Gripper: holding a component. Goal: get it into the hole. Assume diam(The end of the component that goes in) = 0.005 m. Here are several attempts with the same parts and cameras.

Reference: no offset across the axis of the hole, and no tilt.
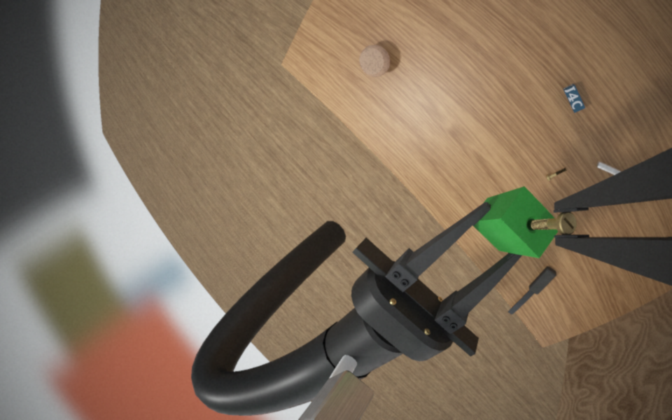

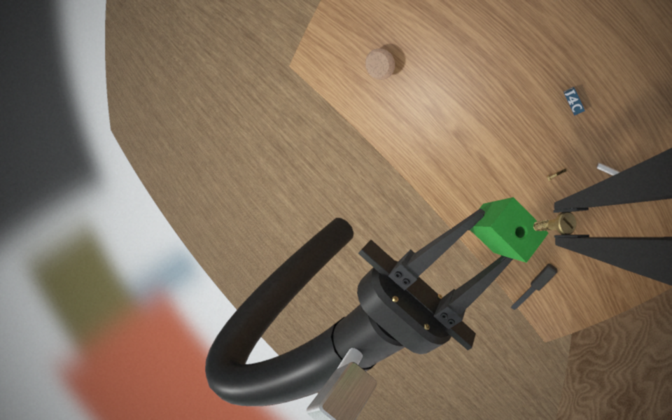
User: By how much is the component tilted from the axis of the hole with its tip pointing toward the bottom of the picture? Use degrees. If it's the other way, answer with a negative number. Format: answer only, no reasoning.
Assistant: 3

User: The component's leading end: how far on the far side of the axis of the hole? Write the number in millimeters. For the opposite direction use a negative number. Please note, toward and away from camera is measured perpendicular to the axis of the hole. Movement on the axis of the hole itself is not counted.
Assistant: 1.3
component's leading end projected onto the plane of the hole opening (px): (523, 225)
